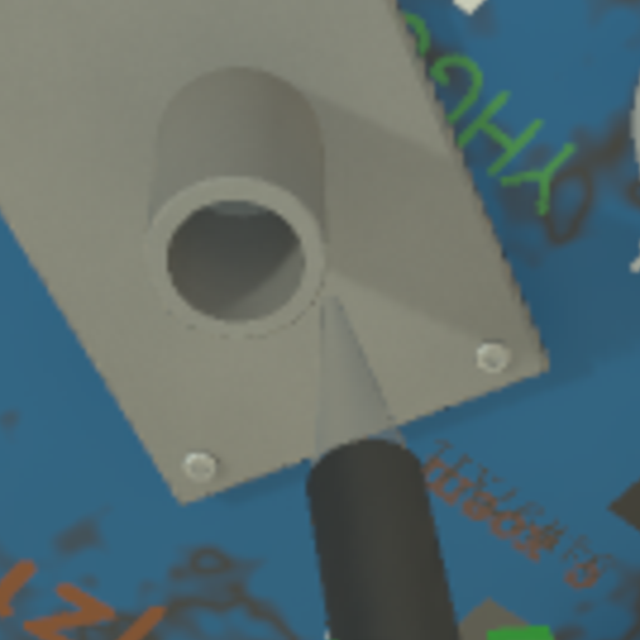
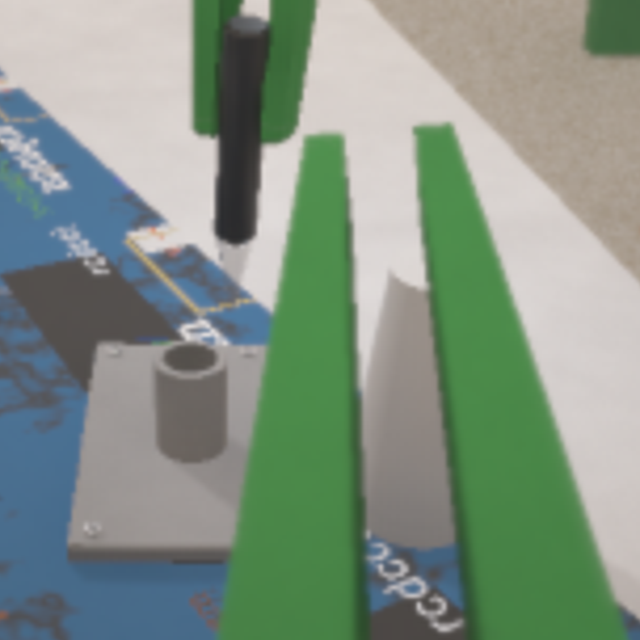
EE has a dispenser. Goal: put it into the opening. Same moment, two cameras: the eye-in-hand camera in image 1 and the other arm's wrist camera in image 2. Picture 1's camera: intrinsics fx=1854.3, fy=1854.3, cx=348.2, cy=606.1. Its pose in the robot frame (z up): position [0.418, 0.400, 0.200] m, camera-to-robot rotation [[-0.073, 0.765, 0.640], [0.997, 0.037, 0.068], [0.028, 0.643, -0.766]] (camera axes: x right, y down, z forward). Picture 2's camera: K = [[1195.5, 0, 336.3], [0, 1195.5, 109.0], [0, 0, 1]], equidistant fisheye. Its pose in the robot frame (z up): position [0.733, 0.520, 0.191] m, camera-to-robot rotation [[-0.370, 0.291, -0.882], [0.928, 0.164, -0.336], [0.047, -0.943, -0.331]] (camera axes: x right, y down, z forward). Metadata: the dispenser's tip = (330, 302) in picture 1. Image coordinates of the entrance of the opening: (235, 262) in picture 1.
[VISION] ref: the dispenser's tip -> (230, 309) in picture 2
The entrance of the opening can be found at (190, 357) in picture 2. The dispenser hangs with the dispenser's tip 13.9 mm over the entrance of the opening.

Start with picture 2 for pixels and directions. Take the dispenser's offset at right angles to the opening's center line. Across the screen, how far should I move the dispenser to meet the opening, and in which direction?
10 mm to the left

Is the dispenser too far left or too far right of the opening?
right

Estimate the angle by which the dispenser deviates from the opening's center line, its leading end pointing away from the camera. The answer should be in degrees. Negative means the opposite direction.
+11

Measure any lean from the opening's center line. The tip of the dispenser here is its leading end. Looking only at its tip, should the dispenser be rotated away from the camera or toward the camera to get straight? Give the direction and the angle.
Toward the camera, 11°

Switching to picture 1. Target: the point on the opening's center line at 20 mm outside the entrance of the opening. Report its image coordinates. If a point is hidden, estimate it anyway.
(231, 372)

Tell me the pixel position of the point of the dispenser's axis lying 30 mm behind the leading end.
(376, 539)

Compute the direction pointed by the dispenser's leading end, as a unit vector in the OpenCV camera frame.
[-0.13, -0.75, 0.64]

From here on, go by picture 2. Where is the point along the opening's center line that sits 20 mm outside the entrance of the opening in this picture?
(189, 286)

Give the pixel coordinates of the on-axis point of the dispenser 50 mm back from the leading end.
(241, 132)

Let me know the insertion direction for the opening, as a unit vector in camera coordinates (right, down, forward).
[-0.05, 0.94, 0.33]

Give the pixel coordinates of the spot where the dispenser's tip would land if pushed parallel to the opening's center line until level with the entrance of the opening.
(230, 358)

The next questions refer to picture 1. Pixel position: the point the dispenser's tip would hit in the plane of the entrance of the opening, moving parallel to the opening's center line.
(327, 229)
